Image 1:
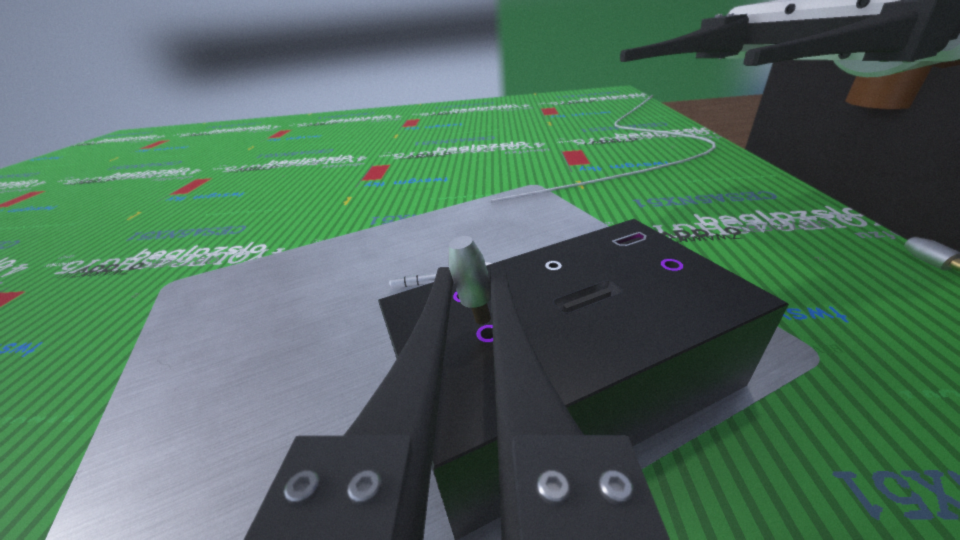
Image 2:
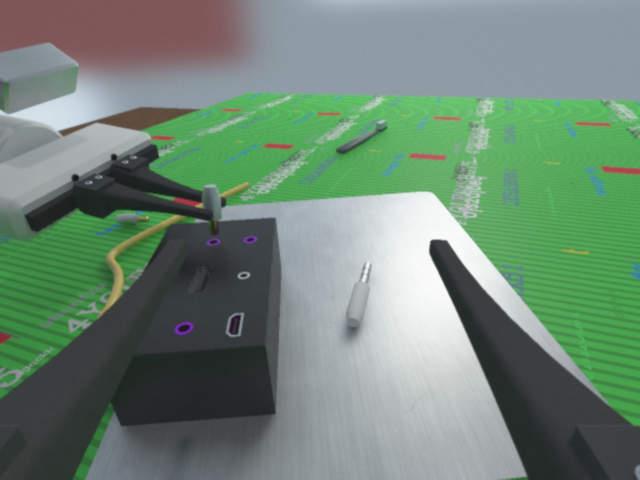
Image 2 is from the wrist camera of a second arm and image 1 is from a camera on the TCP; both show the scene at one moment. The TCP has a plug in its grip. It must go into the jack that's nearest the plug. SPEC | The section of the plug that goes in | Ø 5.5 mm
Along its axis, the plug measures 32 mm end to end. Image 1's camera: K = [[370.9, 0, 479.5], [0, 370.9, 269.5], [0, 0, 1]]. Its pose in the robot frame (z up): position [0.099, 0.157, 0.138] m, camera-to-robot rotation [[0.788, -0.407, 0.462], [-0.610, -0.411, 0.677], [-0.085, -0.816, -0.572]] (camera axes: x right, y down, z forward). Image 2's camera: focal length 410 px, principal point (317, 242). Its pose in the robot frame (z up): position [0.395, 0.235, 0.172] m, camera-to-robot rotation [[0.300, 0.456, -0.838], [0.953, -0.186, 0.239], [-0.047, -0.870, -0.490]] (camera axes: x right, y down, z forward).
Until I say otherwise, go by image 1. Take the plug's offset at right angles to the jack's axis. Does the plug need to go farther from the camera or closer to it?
Closer to the camera, by 1.2 mm.

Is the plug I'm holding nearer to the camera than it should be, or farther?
It's farther than it should be.

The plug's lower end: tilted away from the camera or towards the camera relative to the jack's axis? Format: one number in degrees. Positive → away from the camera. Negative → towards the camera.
-1

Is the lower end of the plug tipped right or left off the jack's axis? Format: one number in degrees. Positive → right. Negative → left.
8
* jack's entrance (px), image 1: (488, 333)
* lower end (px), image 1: (483, 320)
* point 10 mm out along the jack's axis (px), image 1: (486, 311)
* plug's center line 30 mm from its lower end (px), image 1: (462, 247)
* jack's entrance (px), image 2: (213, 242)
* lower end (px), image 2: (214, 234)
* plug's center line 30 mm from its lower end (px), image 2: (210, 189)
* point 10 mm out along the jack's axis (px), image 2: (210, 228)
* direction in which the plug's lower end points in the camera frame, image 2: [-0.01, 0.93, 0.38]
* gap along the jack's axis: 5.1 mm
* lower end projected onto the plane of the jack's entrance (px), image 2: (216, 241)
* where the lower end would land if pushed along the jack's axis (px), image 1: (484, 331)
